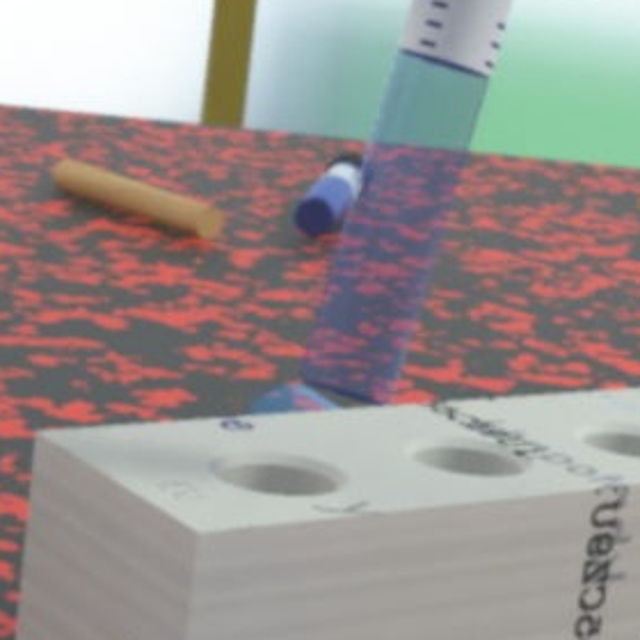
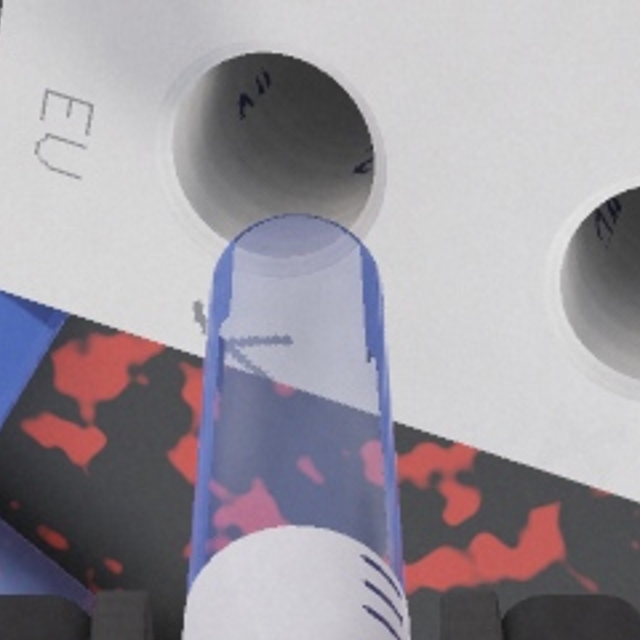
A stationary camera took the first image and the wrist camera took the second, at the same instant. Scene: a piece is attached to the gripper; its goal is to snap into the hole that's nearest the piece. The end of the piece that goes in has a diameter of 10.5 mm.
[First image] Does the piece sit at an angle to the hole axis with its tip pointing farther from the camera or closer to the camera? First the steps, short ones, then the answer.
If it were straight, the piece would be seen about 75° from end-on
It's seen about 86° from end-on
Its back end leans 86 - 75 = 11° farther from the camera, so its tip points closer to the camera
Final answer: closer
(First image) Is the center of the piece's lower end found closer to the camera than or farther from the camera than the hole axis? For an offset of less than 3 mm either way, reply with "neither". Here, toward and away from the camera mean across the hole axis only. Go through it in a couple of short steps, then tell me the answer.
The first image: tip at x=343, y=392, hole at x=278, y=473
The second image: tip at x=296, y=290, hole at x=268, y=163
Let g be the gap along the axis, d the offset away from the first image's camera, and s the offset to the right in the first image
s ≈ 5.9 mm
In the first image it looks 9.5 mm out along the axis: 0.96 g + 0.29 d = 9.5
In the second image it looks 4.9 mm out along the axis: 0.42 g - 0.88 d + 0.22 s = 4.9
Solving: g = 9.7 mm, d = 0.6 mm
Final answer: neither
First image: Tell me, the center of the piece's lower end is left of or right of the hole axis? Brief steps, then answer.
Tip at x=343, y=392, hole at x=278, y=473
Gap along the axis ≈ 9.8 mm
Pushed straight in, it lands at x=332, y=477
Its miss has a component of 53.9 px right
Scale that way ≈ 9.16 px/mm
Offset = 53.9 / 9.16 = 5.9 mm
Final answer: right
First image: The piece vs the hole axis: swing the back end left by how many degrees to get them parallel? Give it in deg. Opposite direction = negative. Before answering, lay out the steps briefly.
Tip at x=343, y=392
30 mm back along its center line: x=423, y=130
If it were straight, that would be at x=377, y=122
The difference has a component of 47.6 px right
At about 9.28 px/mm, that's 47.6 / 9.28 = 5.1 mm
Its back end leans asin(5.1 / 30) = 10° that way, so its tip points left
Final answer: +10
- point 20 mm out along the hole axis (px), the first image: x=300, y=296
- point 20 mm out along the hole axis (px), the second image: x=179, y=286
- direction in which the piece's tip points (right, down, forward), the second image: [0.00, -0.60, 0.80]
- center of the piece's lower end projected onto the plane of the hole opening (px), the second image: x=333, y=230
